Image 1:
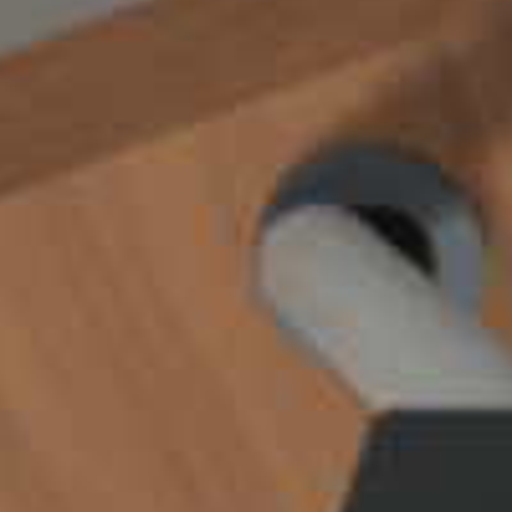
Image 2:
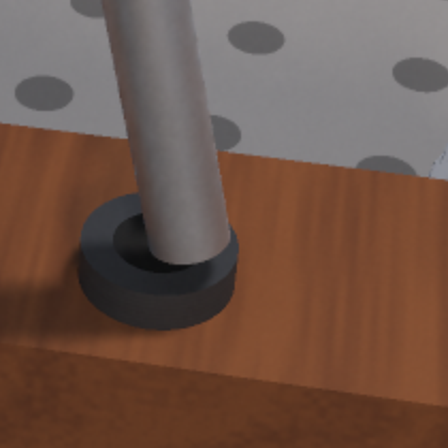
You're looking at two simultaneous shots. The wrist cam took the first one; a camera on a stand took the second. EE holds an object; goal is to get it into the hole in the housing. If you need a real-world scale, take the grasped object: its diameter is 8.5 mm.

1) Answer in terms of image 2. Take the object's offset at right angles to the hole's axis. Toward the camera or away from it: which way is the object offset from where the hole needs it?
Toward

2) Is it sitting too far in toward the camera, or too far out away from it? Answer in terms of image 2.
Too far in toward the camera

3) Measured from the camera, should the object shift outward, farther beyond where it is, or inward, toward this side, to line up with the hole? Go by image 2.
Outward

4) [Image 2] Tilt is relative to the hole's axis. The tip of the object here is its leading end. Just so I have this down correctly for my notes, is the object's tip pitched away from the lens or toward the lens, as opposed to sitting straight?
Toward

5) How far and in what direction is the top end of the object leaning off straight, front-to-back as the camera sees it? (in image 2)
5° away from the camera

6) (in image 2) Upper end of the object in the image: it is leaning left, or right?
left

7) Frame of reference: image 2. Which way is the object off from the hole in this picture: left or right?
right

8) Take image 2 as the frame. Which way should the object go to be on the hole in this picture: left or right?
left

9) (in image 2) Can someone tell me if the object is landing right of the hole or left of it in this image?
It's landing right of it.
